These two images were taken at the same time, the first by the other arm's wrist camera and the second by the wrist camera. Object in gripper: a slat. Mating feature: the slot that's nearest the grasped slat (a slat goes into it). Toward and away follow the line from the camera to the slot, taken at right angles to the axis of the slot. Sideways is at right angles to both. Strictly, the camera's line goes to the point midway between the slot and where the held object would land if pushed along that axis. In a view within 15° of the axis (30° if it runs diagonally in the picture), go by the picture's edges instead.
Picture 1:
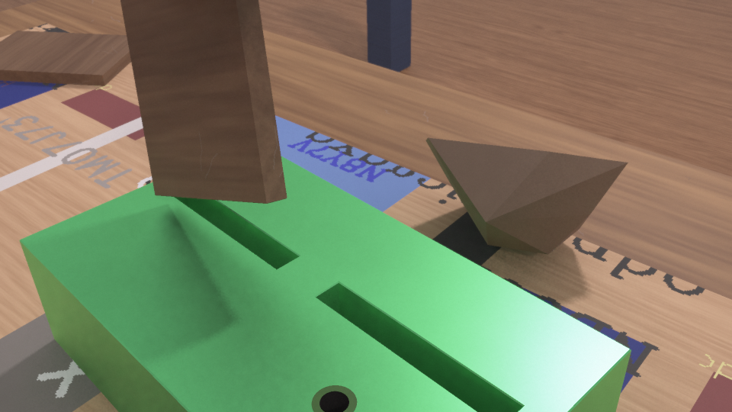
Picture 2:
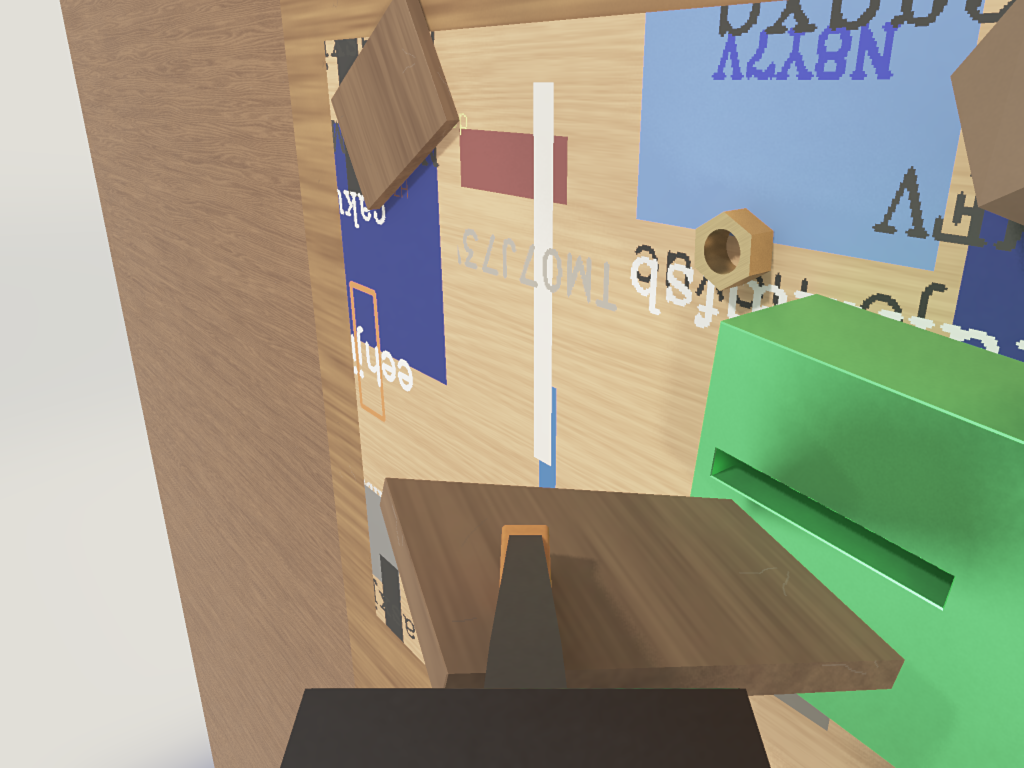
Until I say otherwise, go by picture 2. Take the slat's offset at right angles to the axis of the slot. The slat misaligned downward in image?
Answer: Yes
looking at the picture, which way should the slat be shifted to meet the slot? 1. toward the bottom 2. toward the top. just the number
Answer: 2
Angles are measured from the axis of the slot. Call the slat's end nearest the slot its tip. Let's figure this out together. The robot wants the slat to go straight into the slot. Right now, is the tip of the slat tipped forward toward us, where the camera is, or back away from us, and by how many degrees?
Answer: Forward toward us, 2 degrees.
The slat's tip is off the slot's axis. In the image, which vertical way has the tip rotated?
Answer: Down
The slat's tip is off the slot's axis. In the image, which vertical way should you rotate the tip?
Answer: Up
